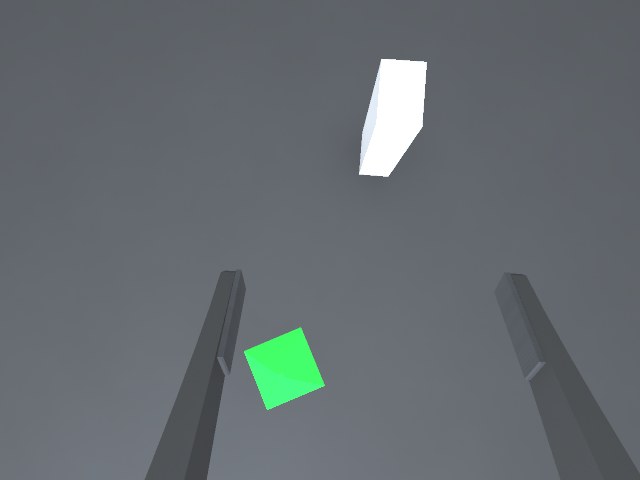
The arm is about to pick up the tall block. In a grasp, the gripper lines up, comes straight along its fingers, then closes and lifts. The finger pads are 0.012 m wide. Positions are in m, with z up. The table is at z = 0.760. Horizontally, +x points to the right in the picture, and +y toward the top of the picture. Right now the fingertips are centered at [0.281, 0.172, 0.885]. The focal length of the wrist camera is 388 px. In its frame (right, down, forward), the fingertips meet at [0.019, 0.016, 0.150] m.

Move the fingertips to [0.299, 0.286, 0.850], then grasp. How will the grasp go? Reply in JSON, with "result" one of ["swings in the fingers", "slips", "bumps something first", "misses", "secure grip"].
{"result": "secure grip"}

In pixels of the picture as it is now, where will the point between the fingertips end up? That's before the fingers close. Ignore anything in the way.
[396, 45]

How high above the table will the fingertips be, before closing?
0.090 m

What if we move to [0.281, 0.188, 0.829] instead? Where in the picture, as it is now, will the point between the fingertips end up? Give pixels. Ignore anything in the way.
[358, 246]

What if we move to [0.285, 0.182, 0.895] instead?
[383, 254]

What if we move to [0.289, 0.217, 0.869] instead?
[384, 175]

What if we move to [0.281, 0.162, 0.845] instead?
[361, 299]

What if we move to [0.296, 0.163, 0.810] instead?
[383, 291]

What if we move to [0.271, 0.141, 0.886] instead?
[344, 363]

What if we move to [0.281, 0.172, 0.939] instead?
[394, 289]
